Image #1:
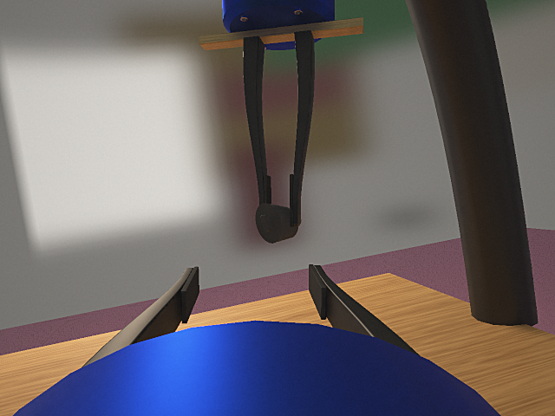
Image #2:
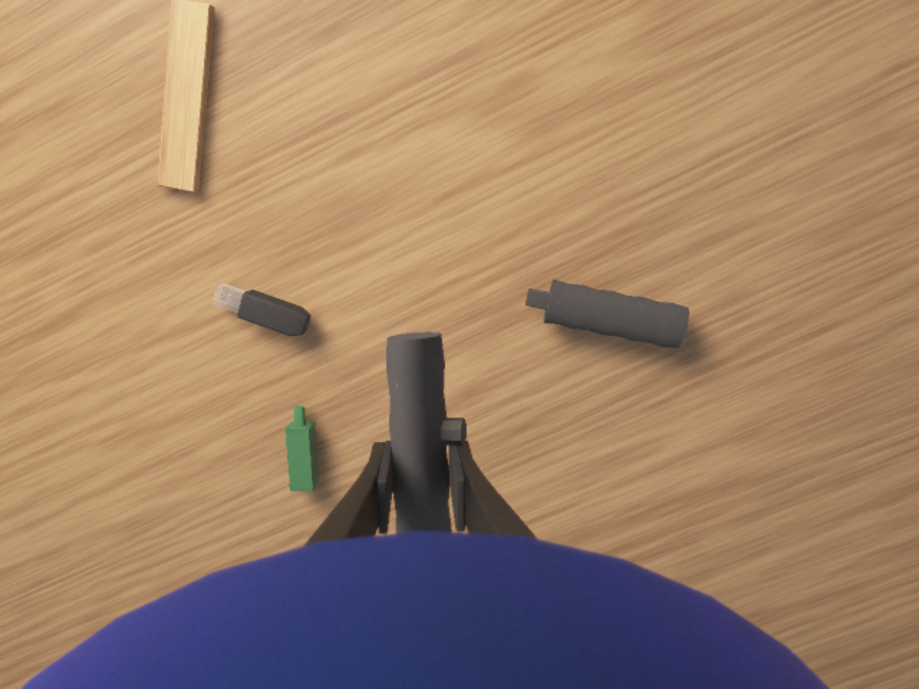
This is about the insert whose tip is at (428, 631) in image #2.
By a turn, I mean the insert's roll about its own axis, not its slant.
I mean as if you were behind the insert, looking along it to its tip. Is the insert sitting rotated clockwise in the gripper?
Yes
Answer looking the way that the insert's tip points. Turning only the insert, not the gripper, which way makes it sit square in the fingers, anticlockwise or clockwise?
Anticlockwise
